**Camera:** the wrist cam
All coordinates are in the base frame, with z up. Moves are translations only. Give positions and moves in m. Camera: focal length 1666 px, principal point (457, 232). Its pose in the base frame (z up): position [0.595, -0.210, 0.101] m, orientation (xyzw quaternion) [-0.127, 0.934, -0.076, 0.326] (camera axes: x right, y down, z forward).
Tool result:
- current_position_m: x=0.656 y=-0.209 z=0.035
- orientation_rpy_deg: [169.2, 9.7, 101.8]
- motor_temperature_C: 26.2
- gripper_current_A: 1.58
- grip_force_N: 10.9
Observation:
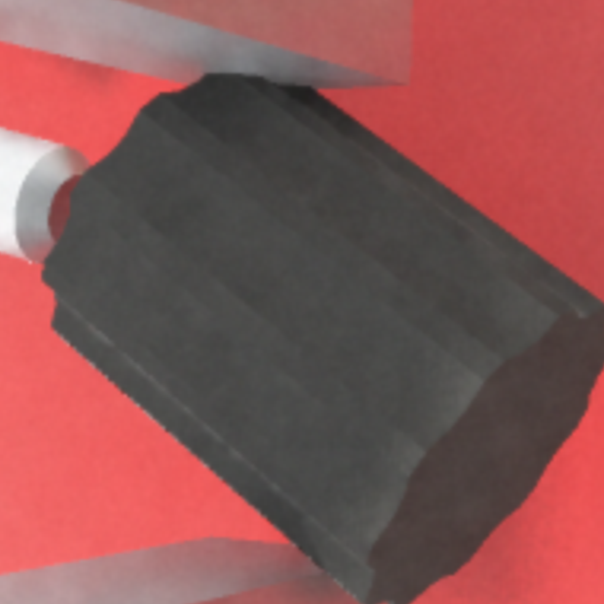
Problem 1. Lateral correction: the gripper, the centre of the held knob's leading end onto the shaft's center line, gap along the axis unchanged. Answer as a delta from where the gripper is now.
x=0.000 y=0.002 z=0.000
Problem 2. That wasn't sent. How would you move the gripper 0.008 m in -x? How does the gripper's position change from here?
x=-0.008 y=0.000 z=0.000
